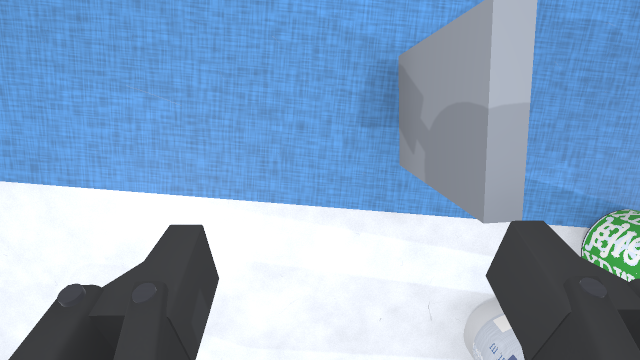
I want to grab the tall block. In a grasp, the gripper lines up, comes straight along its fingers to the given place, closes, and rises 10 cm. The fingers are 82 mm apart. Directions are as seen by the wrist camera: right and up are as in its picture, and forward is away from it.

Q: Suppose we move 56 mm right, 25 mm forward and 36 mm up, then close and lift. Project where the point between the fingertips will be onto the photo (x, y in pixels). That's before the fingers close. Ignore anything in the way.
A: (503, 138)

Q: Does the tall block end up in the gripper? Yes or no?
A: Yes

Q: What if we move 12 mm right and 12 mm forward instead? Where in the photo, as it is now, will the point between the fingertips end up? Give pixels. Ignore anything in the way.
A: (386, 242)

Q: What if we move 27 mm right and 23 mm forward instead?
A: (424, 238)
